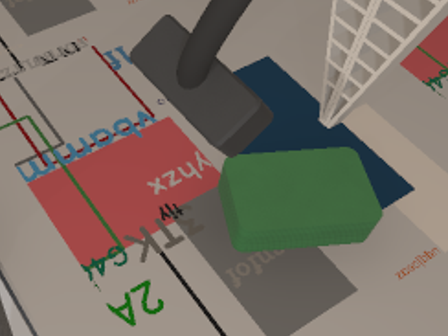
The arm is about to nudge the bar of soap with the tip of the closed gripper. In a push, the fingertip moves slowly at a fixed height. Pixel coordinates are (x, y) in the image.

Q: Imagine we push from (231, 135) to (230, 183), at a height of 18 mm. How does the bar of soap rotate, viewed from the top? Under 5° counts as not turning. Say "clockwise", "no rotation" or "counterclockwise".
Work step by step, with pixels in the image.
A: In the image, it goes mostly down.
The center of mass is at (295, 198). Projected to the push's height, it's at (298, 192).
The push's line passes left of the center of mass.
Pushing down, left of the center of mass, turns it counterclockwise.
Answer: counterclockwise
